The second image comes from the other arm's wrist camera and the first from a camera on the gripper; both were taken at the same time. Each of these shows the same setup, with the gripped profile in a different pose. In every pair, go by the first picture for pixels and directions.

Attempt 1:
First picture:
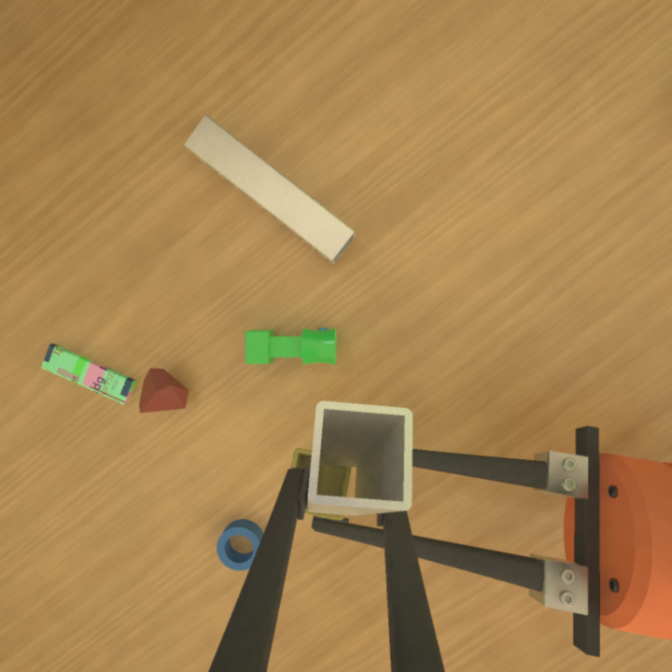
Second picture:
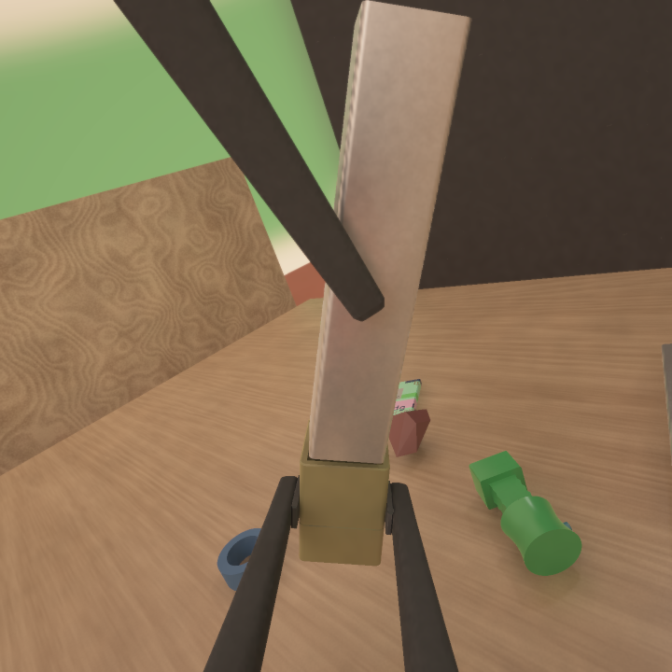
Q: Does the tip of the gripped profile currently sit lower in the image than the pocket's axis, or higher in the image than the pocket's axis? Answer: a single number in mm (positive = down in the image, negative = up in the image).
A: 1.5
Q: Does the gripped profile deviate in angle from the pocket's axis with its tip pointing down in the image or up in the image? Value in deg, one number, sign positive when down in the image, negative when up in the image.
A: 4
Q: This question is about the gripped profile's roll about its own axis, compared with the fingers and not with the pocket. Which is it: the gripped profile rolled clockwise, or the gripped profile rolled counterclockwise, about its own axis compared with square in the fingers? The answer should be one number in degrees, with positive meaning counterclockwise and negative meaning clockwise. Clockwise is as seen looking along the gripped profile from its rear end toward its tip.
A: 0
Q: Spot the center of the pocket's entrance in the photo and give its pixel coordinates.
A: [318, 483]
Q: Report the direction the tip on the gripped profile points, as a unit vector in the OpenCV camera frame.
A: [-0.07, 0.37, 0.93]

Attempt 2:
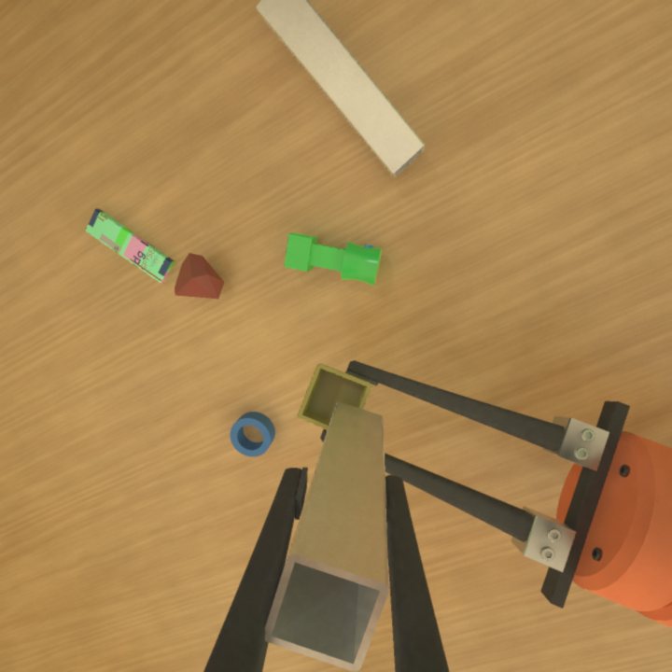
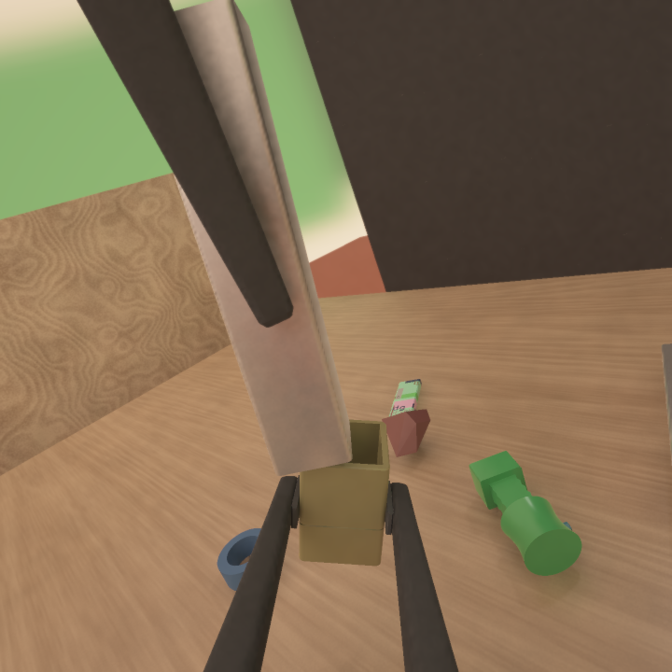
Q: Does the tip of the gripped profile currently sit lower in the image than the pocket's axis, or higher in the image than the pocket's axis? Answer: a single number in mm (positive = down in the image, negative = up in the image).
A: 12.0
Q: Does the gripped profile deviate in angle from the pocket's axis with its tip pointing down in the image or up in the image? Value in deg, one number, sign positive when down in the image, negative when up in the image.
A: -14
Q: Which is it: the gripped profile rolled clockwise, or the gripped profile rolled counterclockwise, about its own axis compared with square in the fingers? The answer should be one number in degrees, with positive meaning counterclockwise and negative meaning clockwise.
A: -13
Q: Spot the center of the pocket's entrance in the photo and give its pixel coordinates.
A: [334, 400]
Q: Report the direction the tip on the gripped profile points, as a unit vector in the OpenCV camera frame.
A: [0.09, -0.15, 0.98]

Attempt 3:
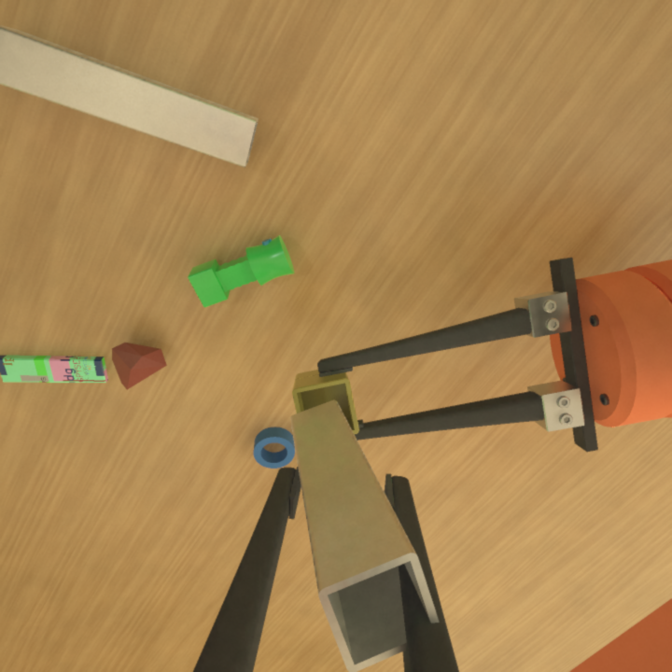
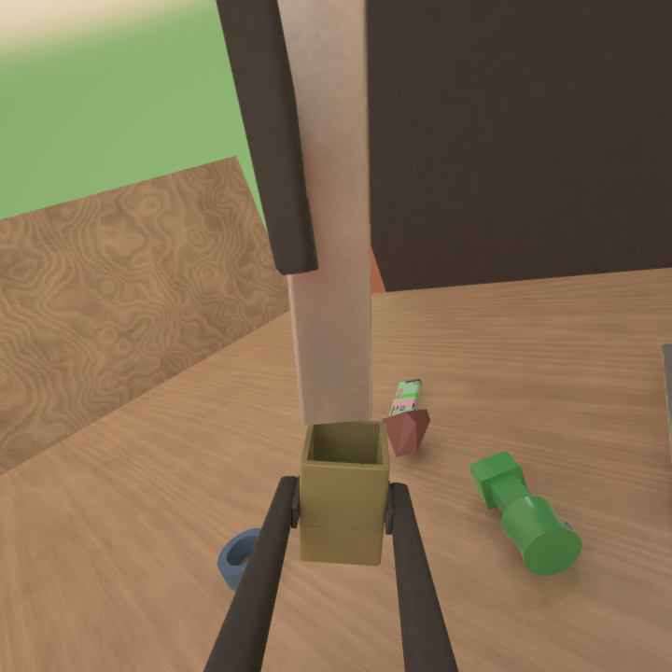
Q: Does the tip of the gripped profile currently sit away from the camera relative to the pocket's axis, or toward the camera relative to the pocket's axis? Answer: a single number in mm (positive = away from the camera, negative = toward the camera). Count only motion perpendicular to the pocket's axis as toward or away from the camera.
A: 4.3
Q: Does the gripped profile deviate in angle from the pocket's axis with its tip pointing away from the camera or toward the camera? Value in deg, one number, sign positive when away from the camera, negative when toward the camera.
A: -4
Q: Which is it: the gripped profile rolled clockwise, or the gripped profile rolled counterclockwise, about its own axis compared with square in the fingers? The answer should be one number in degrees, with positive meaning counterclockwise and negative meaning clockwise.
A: 22
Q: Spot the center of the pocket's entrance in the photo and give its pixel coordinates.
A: [325, 411]
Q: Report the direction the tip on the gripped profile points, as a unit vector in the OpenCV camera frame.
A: [-0.16, -0.16, 0.97]

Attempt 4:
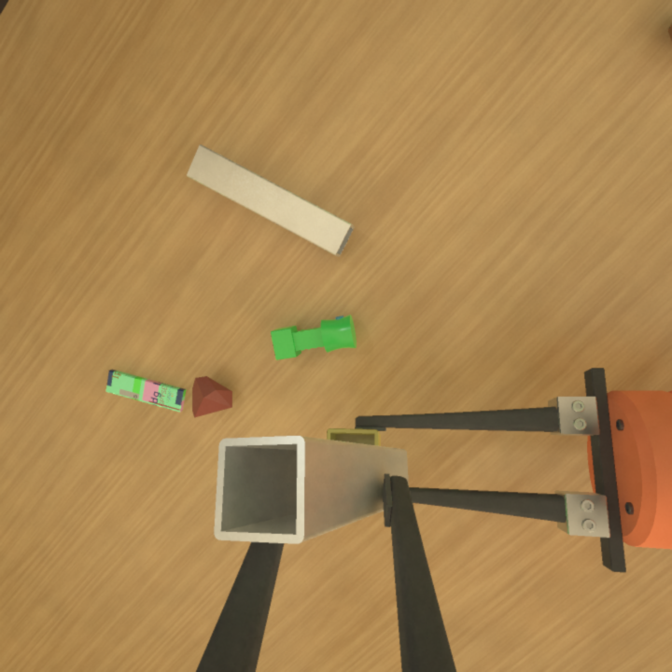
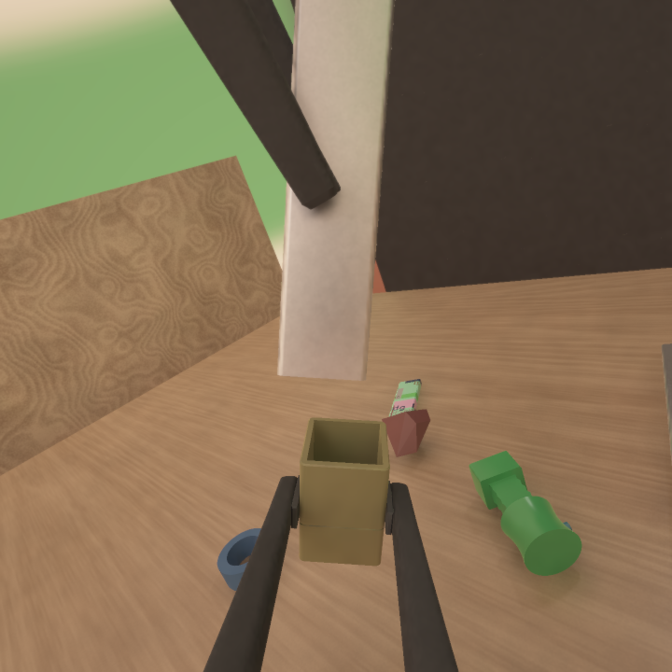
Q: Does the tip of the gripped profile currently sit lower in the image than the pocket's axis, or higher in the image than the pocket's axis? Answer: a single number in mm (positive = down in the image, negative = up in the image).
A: 7.1
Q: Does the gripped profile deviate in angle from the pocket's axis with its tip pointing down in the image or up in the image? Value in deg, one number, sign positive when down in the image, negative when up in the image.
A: 1
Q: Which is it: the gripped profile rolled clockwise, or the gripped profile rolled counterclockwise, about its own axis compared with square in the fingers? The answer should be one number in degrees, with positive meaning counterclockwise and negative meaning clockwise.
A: 5
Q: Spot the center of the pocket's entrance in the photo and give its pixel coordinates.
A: [352, 455]
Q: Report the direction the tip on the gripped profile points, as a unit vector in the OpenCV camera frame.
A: [0.34, 0.25, 0.91]

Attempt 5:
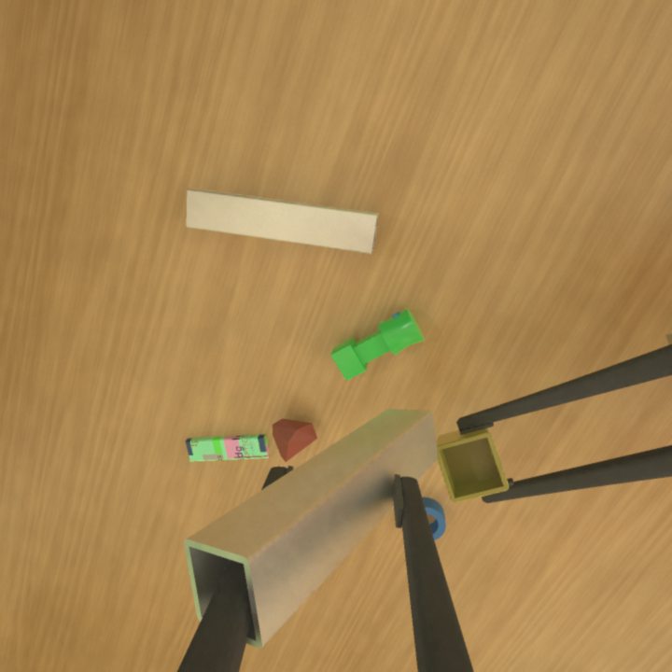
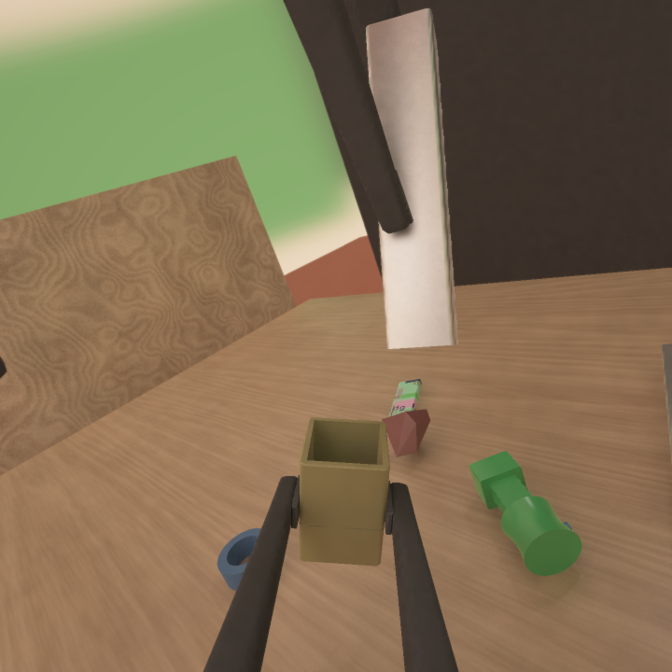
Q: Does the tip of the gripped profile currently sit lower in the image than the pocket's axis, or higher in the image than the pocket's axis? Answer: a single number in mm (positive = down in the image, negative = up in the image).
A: -16.7
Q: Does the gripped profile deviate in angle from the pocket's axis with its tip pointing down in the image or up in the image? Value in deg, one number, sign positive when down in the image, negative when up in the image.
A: -13
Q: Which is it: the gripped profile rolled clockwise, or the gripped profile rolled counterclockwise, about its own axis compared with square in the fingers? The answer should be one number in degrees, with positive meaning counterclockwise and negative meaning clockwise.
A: 13
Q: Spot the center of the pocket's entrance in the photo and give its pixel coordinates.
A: [470, 467]
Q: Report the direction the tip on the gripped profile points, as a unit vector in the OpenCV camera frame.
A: [0.54, -0.16, 0.83]

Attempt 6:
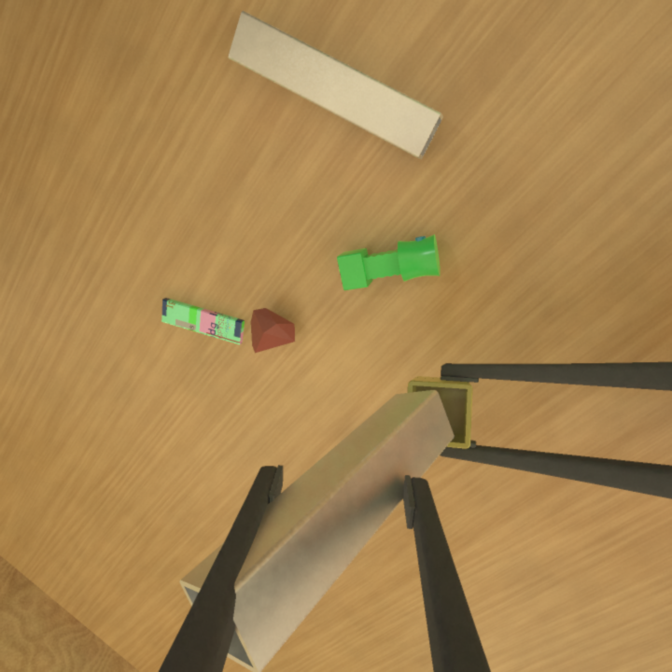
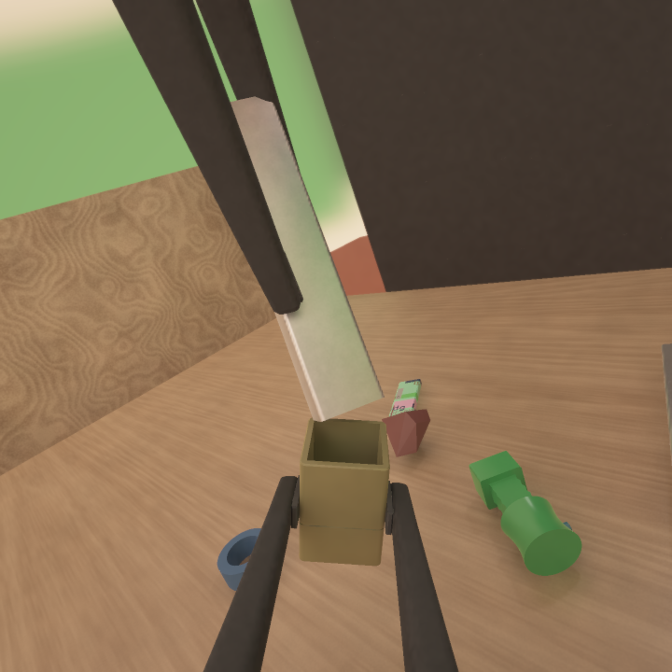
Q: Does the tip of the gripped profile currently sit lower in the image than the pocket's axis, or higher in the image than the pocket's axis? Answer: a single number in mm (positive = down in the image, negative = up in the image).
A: -0.2
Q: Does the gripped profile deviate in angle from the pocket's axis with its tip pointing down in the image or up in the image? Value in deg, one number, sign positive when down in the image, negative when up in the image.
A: -22
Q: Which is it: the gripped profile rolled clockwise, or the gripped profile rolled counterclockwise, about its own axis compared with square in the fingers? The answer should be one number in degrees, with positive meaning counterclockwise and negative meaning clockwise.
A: 31
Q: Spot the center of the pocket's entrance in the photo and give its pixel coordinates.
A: [438, 414]
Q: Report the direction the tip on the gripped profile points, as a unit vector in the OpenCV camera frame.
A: [0.60, -0.36, 0.71]
